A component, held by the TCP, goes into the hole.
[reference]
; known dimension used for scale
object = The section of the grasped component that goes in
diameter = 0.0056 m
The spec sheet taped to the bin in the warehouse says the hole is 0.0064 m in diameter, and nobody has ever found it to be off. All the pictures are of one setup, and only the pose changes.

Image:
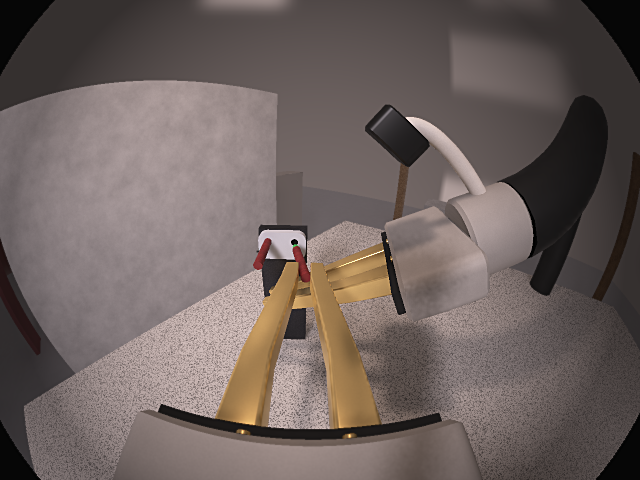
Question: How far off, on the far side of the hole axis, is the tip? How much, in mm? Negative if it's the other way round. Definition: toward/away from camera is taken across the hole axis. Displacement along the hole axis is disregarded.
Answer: 0.7

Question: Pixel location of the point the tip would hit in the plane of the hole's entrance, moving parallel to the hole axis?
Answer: [295, 243]

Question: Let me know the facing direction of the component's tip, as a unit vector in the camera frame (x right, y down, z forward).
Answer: [-0.24, -0.44, 0.87]

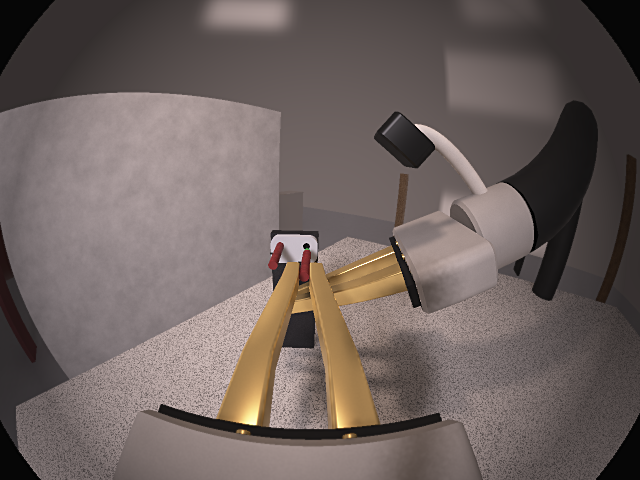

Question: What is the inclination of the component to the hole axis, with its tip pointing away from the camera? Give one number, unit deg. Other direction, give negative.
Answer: 0

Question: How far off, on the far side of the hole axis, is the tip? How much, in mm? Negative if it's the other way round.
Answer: 0.8

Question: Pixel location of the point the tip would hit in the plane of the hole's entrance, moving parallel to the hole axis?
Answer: [307, 247]

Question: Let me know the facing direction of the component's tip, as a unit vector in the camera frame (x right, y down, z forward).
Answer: [0.00, -0.35, 0.94]

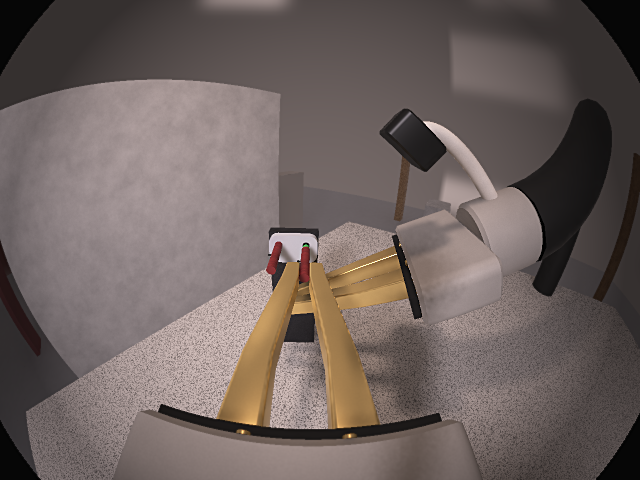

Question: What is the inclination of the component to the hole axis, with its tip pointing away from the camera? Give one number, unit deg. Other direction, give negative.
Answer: 0

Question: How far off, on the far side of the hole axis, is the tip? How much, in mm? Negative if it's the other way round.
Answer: 0.0

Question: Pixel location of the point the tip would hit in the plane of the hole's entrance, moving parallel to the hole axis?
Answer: [306, 245]

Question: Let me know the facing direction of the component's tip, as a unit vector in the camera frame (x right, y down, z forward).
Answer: [-0.02, -0.43, 0.90]

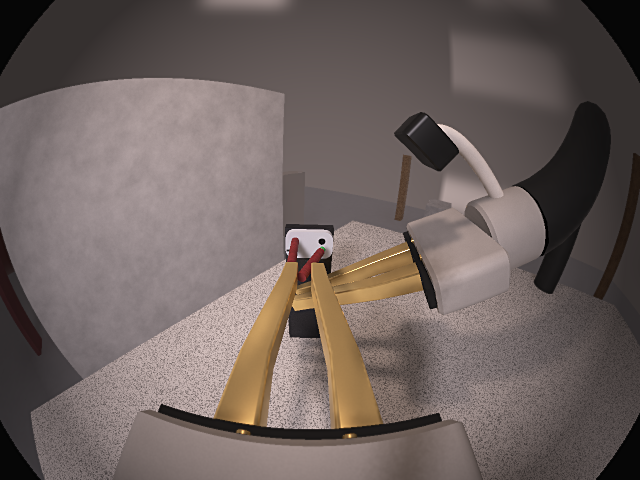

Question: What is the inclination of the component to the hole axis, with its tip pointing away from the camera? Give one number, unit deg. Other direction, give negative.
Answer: 3

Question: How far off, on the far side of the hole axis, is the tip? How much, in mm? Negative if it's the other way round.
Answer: 2.1

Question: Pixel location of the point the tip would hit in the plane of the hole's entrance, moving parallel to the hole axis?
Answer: [322, 243]

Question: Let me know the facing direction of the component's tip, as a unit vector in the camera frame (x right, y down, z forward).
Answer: [0.31, -0.39, 0.87]

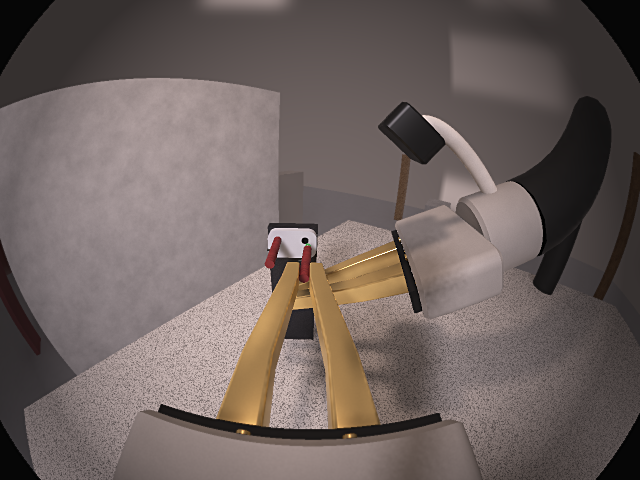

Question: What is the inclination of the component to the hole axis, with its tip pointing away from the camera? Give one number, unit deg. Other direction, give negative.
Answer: -2

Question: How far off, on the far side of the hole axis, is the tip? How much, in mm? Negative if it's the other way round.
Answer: 3.2

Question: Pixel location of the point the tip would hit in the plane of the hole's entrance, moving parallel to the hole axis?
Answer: [308, 243]

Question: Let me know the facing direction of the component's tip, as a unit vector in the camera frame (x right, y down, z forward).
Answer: [0.02, -0.46, 0.89]
